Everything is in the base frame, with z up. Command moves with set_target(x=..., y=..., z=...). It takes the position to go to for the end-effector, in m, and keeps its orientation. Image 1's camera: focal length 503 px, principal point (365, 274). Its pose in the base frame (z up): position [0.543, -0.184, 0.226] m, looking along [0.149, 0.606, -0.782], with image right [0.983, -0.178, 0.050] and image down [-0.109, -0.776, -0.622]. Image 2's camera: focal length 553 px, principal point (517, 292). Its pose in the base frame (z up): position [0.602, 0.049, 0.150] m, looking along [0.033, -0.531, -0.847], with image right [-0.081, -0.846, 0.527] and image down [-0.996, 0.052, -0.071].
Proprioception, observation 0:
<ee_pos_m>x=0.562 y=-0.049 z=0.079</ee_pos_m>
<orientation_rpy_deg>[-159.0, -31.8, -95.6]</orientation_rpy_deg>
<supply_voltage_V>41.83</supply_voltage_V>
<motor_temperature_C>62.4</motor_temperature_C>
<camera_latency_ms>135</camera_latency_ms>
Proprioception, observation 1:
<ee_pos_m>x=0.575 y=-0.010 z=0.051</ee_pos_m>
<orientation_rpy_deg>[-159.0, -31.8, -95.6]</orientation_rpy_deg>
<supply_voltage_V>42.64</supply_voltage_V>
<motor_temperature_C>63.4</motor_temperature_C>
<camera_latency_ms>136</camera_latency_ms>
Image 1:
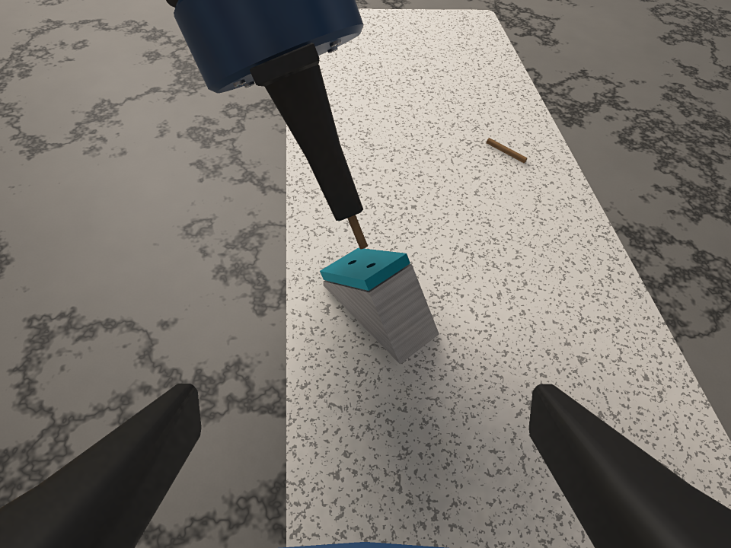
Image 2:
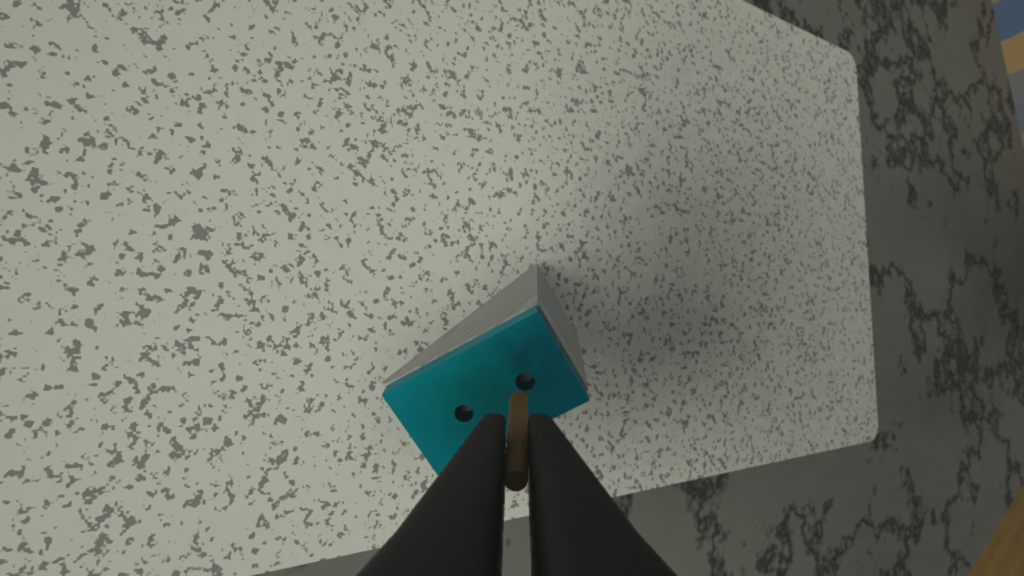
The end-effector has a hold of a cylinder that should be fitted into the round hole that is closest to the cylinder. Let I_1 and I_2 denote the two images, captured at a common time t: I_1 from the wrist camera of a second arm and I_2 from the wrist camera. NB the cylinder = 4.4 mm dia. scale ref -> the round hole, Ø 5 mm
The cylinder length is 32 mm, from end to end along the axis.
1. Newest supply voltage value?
42.64 V
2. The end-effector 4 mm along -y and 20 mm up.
set_target(x=0.575, y=-0.014, z=0.071)
